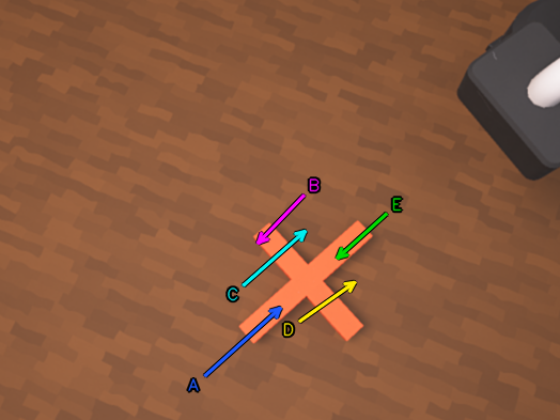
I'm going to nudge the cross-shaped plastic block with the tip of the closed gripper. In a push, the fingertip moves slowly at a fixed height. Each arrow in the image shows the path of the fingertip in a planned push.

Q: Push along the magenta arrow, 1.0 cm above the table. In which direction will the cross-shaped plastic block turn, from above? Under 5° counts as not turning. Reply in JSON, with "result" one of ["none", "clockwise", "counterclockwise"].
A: {"result": "counterclockwise"}
